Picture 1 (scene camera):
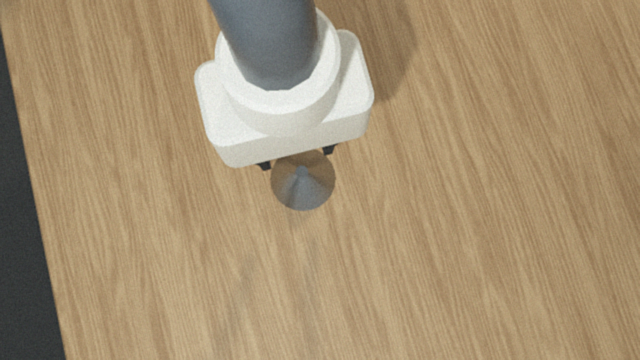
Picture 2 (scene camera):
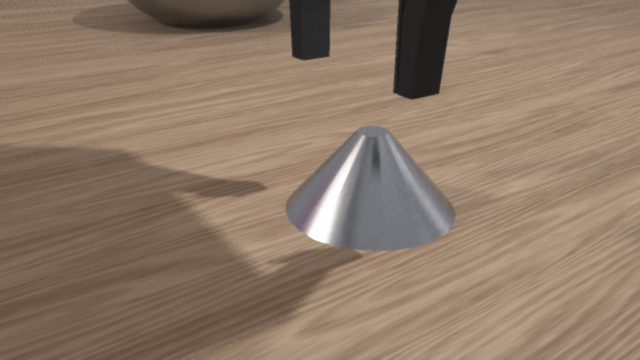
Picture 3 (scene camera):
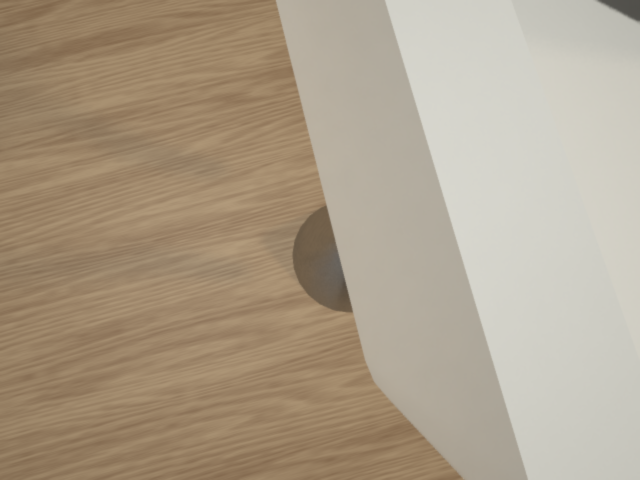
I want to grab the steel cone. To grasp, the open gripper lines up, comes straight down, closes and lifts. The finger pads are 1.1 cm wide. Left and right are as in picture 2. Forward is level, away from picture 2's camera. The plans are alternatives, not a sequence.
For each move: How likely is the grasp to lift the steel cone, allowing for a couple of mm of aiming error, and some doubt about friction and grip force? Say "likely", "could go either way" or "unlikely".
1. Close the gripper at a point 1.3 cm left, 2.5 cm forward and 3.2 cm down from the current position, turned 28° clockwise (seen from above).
unlikely
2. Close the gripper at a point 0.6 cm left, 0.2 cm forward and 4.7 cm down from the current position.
unlikely
